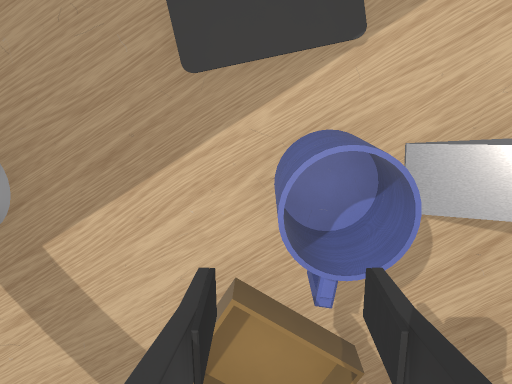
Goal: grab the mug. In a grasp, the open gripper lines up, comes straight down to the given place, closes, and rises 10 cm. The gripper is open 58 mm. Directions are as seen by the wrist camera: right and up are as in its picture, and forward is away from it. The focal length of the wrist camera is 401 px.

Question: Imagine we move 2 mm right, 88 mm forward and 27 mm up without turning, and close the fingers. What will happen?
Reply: It's held firmly, and lifts cleanly.
